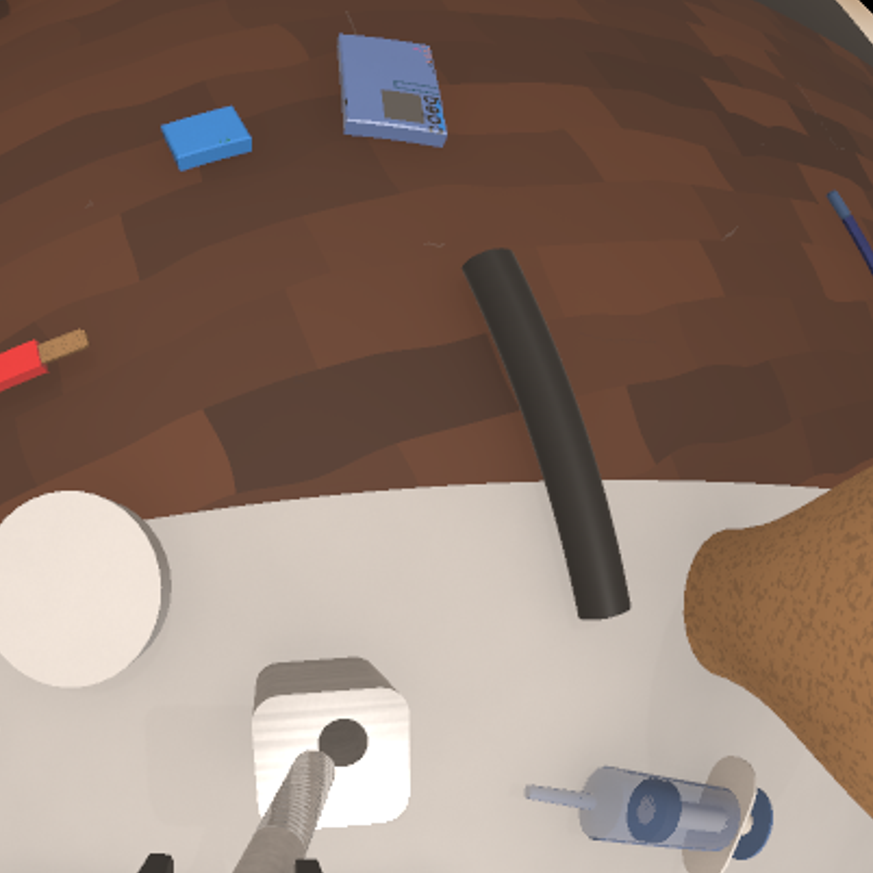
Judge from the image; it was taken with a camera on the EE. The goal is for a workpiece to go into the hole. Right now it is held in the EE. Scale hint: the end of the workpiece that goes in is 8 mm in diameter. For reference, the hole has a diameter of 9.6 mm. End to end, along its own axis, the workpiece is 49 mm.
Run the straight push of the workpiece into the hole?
Not yet. Tilt the workpiece's tail end 16.6° right, pivoting on its leading end. Shift the workpiece 6 mm right and 1 mm to the near side. Then slide it straight in.
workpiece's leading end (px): (314, 769)
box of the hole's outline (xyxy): [318, 718, 368, 766]
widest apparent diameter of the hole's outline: 51 px
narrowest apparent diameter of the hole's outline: 47 px
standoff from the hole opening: 7 mm
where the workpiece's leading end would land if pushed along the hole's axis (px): (311, 756)
